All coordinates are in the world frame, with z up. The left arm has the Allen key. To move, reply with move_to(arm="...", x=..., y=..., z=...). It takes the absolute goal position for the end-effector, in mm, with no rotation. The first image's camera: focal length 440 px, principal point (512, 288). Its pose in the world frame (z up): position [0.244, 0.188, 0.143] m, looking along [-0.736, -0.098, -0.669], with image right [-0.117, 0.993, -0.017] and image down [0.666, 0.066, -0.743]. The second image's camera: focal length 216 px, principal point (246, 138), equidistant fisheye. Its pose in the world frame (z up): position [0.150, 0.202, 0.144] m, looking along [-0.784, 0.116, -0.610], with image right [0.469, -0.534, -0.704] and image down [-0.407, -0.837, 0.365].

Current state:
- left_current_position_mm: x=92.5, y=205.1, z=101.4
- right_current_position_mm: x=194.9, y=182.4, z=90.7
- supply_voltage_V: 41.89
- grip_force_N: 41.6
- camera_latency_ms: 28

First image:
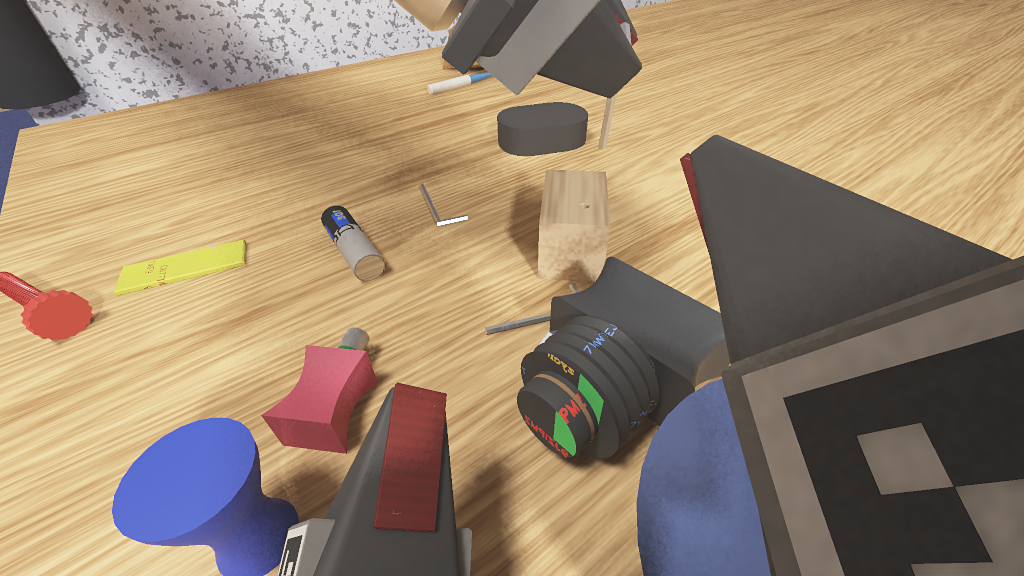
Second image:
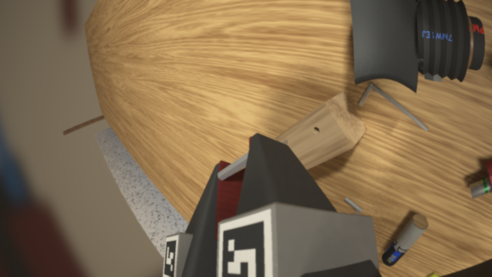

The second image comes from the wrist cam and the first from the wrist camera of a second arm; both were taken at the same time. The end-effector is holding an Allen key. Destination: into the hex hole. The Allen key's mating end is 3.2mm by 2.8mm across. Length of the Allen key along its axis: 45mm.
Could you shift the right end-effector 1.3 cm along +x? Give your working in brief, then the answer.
Now at x=194.9, y=182.4, z=90.7
Move by x=13.0, y=0.0, z=0.0
x: 194.9 + 13.0 = 207.9
y: 182.4 + 0.0 = 182.4
z: 90.7 + 0.0 = 90.7
=> move_to(arm="right", x=207.9, y=182.4, z=90.7)

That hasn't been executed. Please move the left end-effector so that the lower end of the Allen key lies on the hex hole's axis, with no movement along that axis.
move_to(arm="left", x=92.8, y=200.8, z=101.4)

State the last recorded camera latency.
28 ms
